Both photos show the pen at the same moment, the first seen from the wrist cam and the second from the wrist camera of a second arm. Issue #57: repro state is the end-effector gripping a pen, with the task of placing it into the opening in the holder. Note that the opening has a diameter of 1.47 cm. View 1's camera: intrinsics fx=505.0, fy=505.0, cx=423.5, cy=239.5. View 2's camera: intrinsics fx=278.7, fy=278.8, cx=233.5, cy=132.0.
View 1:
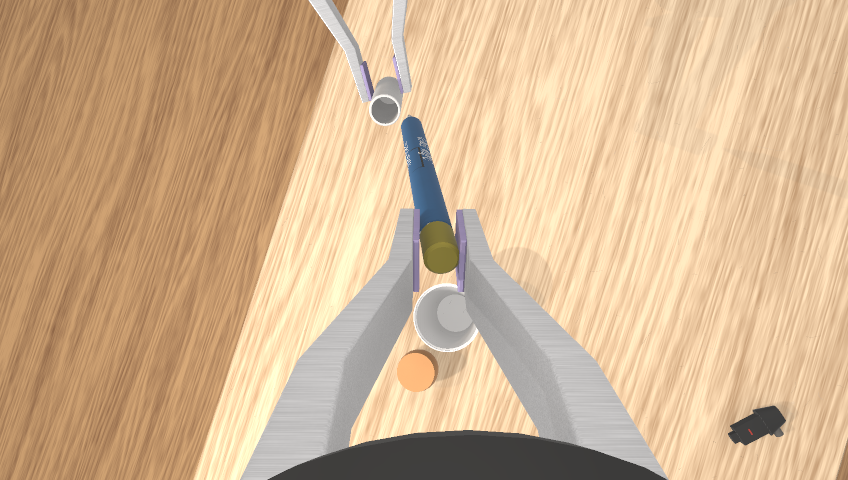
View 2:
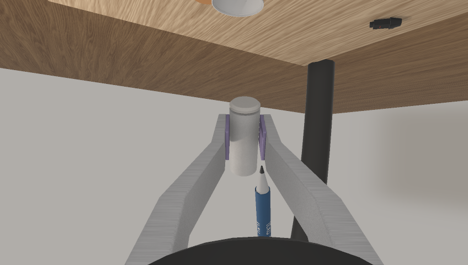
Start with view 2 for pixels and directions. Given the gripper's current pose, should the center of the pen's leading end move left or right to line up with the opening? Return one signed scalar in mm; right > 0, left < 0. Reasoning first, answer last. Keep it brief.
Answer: Leading end at (261, 166), opening at (243, 167)
Gap along the axis ≈ 2.4 mm
Pushed straight in, it lands at (261, 163)
Its miss has a component of 18.5 px right
Scale that way ≈ 1.54 px/mm
Offset = 18.5 / 1.54 = 12.0 mm
Answer: -12.0
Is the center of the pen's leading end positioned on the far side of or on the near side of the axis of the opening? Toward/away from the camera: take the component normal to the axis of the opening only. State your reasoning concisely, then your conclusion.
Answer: View 2: leading end at (261, 166), opening at (243, 167)
View 1: leading end at (408, 115), opening at (384, 110)
Let g be the gap along the axis, d the offset away from view 2's camera, and s the offset to the right in view 2
s ≈ 12.0 mm
In view 2 it looks -1.6 mm out along the axis: 0.77 g - 0.64 d + 0.03 s = -1.6
In view 1 it looks -0.9 mm out along the axis: 0.27 g + 0.81 d - 0.53 s = -0.9
Solving: g = 2.4 mm, d = 5.9 mm
Answer: far side
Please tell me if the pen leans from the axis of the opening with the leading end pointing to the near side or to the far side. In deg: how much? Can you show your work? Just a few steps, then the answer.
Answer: Leading end at (261, 166)
50 mm back along its center line: (263, 216)
If it were straight, that would be at (258, 217)
The difference has a component of 1.3 px to the far side
At about 1.04 px/mm, that's 1.3 / 1.04 = 1.2 mm
Its tail end leans asin(1.2 / 50) = 1° that way, so its leading end points to the near side
Answer: near side, 1 deg
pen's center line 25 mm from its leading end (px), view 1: (412, 129)
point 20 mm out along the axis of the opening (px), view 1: (382, 121)
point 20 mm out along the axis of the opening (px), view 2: (242, 190)
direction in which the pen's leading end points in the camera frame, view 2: [-0.08, -0.83, -0.55]
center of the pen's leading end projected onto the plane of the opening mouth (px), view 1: (409, 114)
